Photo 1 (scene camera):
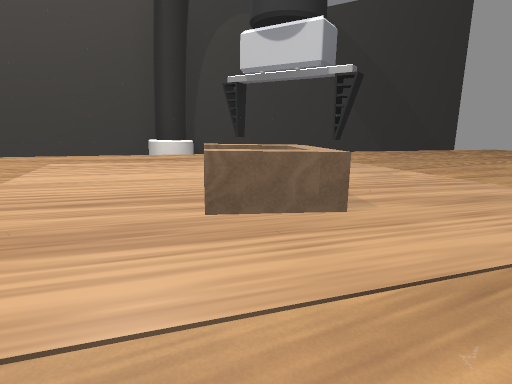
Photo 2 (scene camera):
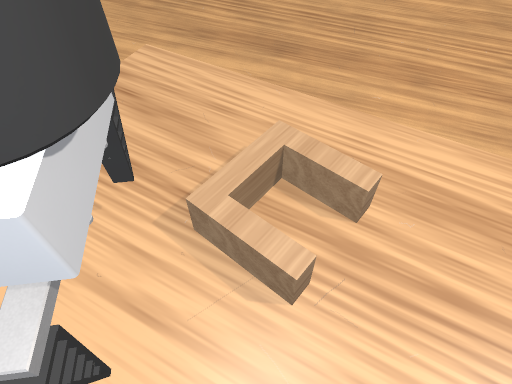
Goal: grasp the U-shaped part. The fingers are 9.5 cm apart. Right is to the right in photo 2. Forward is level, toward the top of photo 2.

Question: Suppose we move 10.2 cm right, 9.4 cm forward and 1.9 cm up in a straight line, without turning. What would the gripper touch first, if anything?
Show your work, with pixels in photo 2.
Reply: Path of the gripper's tip: (112, 259) to (316, 98)
Height above the table: 3.5 cm to 5.4 cm
Nothing is in the way.
Answer: Nothing
